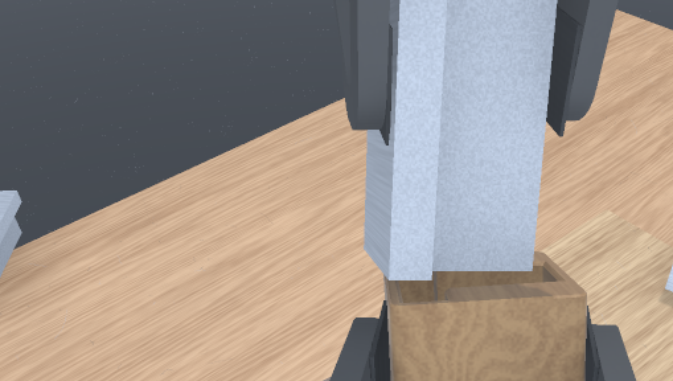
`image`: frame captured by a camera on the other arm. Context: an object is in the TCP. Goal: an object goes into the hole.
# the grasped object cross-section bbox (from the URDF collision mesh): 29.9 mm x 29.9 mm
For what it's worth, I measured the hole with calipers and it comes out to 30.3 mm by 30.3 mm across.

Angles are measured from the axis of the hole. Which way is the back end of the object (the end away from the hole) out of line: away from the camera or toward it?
Away from the camera

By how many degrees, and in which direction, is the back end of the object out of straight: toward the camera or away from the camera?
2°, away from the camera

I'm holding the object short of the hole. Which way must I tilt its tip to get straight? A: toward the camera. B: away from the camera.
B

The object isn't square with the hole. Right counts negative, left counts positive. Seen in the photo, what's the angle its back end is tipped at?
-5°

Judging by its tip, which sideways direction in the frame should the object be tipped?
Right

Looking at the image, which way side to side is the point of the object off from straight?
Left

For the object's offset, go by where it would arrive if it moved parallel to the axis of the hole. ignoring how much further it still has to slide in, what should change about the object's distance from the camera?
make it closer

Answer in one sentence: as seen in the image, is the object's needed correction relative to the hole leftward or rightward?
Its needed correction is rightward.

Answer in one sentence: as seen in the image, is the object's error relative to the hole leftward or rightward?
Its error is leftward.
